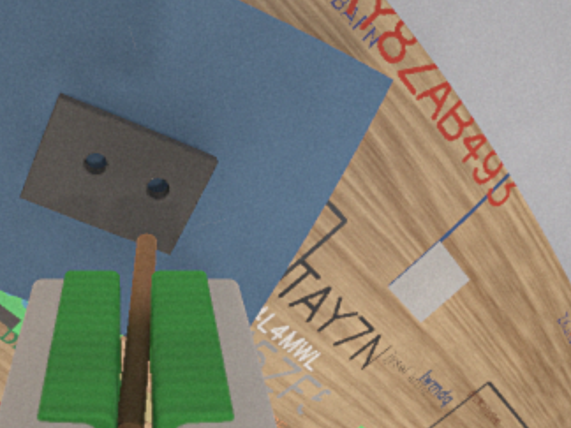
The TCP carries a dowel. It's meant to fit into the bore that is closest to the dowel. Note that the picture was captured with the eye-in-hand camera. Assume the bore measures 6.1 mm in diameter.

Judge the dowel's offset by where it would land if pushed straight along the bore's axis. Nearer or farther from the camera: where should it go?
nearer
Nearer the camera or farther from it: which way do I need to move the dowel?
Nearer the camera.
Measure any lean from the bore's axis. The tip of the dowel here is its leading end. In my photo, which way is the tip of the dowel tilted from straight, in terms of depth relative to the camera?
Toward the camera
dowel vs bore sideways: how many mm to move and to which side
4 mm, right
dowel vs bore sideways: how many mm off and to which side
4 mm, left
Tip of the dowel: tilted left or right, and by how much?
Right by 4.2°
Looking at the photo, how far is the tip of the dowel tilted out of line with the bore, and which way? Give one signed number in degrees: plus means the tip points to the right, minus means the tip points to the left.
4.2°
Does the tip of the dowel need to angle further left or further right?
Further left
